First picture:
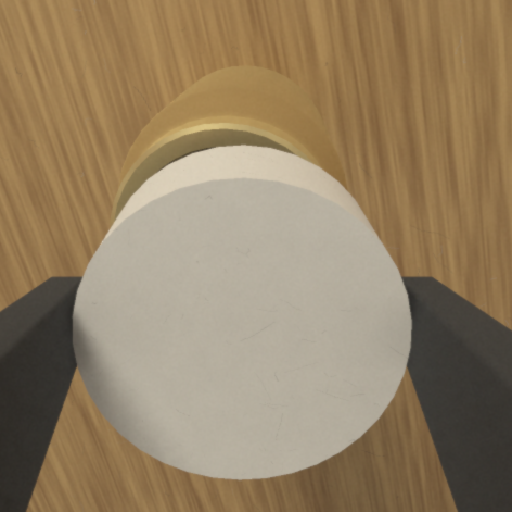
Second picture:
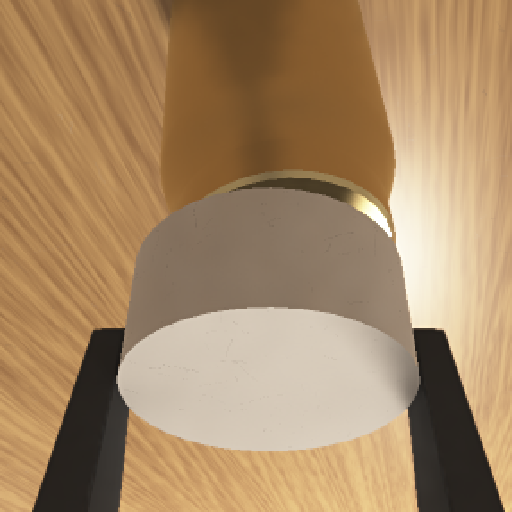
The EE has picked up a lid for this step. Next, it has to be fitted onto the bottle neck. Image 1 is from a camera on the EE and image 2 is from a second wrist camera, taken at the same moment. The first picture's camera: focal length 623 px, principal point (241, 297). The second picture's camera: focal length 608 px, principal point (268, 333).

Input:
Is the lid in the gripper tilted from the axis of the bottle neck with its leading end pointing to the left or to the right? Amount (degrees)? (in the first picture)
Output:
Left, 3°

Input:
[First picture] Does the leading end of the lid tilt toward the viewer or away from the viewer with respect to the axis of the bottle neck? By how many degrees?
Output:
Away, 1°

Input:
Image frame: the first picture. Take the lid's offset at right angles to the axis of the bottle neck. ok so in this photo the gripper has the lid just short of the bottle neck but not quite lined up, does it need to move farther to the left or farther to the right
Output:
farther to the left

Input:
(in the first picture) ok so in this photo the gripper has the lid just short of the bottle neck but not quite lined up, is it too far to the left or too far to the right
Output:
too far to the right

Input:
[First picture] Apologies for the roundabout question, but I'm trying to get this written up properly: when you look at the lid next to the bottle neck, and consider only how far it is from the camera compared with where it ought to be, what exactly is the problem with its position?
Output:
It's too far from the camera

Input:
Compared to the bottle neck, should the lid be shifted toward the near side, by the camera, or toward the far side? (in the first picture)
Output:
Toward the near side, 3.9 mm.

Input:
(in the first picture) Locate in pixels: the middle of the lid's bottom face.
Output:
(241, 284)

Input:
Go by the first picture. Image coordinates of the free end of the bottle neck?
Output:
(224, 243)

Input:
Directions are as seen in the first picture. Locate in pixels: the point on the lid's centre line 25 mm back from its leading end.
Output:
(241, 342)

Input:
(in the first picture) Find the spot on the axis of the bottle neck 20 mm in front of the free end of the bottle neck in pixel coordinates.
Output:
(216, 279)

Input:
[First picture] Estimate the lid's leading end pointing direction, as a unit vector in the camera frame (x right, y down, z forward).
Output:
[0.00, -0.41, 0.91]

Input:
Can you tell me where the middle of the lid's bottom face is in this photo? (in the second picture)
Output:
(268, 285)

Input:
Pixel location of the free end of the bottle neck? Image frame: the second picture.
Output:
(284, 259)

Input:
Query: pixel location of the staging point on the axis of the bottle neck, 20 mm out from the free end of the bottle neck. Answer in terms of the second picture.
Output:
(290, 331)

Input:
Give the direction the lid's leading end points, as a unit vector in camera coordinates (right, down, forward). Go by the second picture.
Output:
[0.00, -0.83, 0.55]

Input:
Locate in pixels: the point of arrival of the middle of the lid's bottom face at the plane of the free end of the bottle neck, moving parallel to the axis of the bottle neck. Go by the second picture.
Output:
(266, 246)

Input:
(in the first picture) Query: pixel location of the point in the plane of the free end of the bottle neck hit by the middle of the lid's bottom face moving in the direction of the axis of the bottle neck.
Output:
(244, 264)

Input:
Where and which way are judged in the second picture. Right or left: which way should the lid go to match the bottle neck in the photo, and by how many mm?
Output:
Right, 4.0 mm

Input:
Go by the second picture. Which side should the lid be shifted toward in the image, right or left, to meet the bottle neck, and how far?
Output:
Right, 4.0 mm

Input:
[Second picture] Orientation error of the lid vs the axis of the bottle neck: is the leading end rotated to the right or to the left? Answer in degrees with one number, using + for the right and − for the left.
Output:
3

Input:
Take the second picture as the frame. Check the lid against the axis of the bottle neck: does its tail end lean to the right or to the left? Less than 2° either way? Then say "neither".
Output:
Left

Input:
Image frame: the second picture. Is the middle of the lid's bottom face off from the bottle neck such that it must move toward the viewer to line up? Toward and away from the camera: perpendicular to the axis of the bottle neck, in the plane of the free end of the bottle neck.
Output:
No

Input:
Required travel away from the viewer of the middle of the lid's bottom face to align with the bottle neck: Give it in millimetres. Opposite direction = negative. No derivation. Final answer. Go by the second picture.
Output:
5.0
